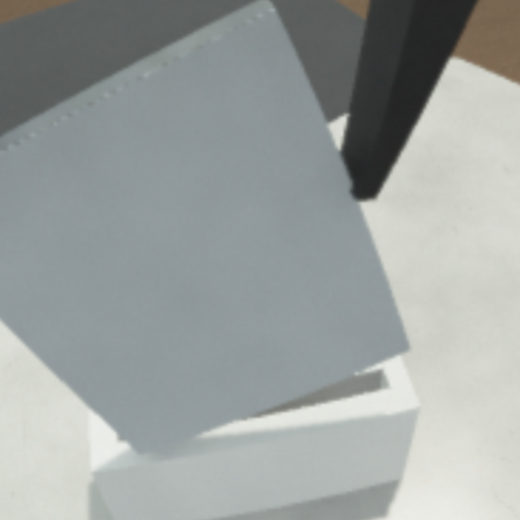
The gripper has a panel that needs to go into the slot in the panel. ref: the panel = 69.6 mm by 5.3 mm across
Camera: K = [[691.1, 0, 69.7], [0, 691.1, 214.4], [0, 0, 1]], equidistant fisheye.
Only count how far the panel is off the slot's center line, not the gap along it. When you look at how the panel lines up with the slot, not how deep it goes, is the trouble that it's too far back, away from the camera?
No
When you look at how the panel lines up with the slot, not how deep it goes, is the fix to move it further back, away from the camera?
Yes
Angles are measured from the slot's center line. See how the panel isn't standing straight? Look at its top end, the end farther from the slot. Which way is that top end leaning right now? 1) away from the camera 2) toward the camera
2
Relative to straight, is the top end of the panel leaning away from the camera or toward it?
It leans 2 degrees toward the camera.
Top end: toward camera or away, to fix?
away
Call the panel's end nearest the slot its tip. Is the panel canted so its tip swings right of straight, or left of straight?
Right
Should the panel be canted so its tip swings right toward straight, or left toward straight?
Left
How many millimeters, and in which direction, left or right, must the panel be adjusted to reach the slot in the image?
4.1 mm, left
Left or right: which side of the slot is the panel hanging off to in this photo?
right
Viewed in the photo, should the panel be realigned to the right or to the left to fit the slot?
Left
